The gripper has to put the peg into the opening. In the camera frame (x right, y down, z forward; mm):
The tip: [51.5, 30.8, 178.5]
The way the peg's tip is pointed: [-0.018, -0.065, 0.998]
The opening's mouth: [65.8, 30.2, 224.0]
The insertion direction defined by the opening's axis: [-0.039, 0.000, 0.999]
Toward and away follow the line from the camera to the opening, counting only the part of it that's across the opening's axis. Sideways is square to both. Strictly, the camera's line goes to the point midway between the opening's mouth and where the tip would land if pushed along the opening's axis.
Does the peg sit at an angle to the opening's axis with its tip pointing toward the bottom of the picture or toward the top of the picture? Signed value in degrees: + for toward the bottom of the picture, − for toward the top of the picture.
-4

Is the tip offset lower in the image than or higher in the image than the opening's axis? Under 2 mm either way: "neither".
lower

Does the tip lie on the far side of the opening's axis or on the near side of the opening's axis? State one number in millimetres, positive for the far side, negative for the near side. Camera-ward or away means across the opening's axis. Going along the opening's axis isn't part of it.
-14.3
